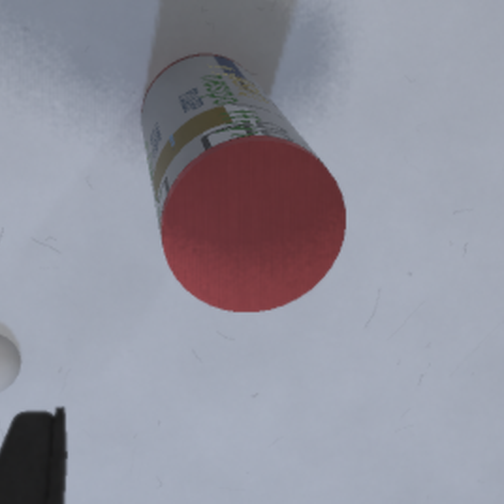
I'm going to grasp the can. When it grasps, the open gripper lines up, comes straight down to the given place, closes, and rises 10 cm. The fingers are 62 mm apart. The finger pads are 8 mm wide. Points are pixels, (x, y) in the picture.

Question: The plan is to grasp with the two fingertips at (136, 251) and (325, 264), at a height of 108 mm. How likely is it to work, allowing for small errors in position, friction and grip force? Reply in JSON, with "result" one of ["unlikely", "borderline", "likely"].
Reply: {"result": "borderline"}
